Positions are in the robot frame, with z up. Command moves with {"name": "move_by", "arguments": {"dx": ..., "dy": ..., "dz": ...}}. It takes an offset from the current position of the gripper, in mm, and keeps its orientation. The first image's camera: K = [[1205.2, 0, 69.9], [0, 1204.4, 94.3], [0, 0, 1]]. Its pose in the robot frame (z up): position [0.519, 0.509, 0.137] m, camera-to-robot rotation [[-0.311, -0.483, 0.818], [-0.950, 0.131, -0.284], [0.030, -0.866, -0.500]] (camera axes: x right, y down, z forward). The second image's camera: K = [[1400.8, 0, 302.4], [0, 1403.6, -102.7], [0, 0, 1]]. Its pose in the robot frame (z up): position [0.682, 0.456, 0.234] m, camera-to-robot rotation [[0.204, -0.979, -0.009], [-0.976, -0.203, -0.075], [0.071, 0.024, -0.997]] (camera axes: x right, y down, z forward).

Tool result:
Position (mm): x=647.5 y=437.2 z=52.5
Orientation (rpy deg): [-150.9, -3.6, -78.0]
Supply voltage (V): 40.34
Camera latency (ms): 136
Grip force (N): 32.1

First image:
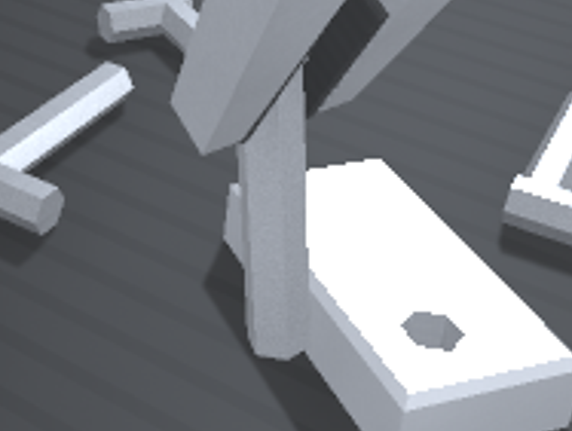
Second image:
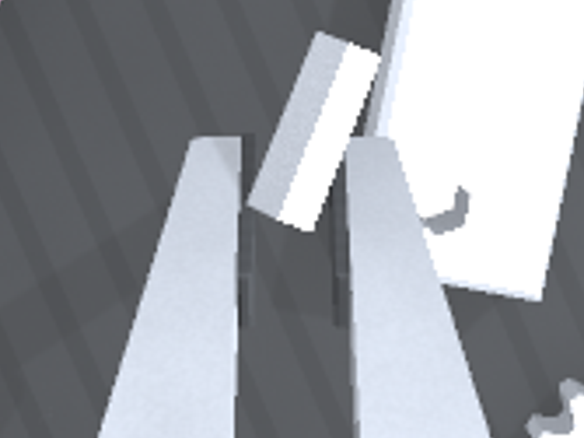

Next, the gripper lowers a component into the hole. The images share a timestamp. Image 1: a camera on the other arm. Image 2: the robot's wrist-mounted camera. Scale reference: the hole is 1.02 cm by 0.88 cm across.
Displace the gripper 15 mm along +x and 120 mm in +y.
{"name": "move_by", "arguments": {"dx": 15.0, "dy": 120.0, "dz": 0.0}}
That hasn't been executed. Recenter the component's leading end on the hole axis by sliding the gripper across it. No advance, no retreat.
{"name": "move_by", "arguments": {"dx": -3.1, "dy": -24.9, "dz": 0.0}}
